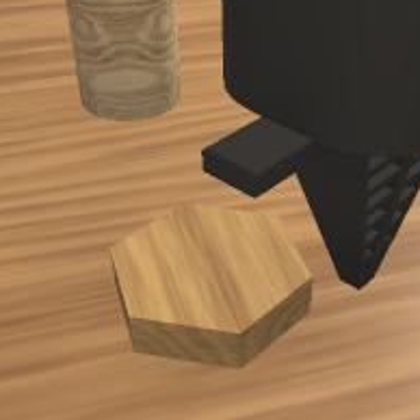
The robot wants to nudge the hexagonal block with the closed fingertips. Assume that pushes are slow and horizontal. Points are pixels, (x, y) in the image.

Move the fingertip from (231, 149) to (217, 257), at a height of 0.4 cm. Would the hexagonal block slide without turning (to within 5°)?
Yes

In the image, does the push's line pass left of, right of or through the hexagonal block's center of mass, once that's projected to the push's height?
Through it

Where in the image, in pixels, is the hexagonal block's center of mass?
(210, 279)

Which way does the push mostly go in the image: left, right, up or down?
down
